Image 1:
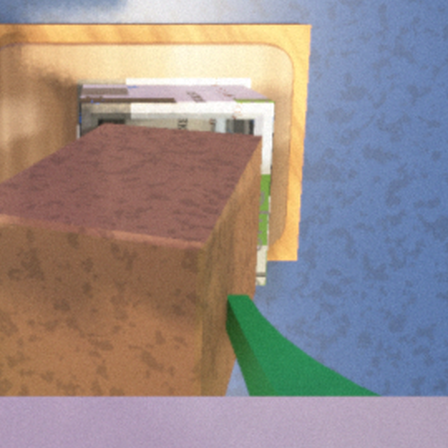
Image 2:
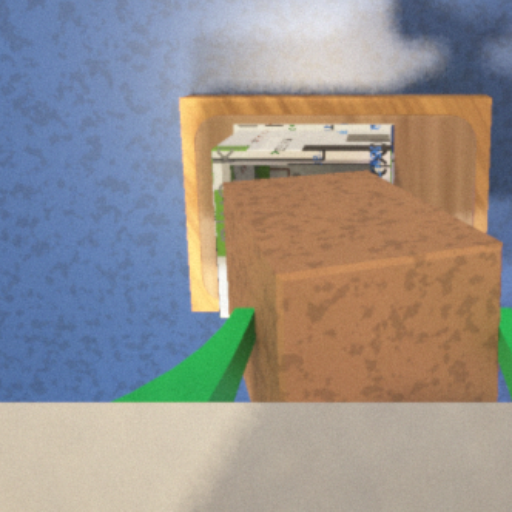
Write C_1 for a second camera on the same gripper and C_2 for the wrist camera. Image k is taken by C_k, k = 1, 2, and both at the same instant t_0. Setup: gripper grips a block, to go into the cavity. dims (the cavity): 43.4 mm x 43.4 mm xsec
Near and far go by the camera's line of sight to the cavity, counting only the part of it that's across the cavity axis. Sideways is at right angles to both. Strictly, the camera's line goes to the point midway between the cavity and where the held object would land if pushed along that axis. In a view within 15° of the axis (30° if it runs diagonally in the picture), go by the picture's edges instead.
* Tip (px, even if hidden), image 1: x=179, y=204
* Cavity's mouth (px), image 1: x=175, y=196
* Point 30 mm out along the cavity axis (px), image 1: x=190, y=235
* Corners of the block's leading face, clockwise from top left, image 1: x=109, y=126, x=259, y=138, x=252, y=285, x=109, y=262
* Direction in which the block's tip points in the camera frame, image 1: [0.36, -0.19, 0.91]
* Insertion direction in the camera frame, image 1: [0.00, -0.18, 0.98]
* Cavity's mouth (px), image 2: x=303, y=236
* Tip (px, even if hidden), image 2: x=299, y=246
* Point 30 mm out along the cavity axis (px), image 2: x=288, y=276
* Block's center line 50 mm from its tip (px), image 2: x=356, y=319
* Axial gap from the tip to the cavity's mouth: 8 mm
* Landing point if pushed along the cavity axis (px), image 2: x=302, y=236
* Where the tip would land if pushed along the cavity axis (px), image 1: x=175, y=195
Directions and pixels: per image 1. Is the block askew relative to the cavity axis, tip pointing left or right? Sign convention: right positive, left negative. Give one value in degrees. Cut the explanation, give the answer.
20
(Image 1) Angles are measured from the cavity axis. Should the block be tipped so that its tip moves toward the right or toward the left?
Its tip should move toward the left.
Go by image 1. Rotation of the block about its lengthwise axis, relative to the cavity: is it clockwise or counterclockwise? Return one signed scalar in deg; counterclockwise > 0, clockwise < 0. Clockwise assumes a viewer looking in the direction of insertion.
0
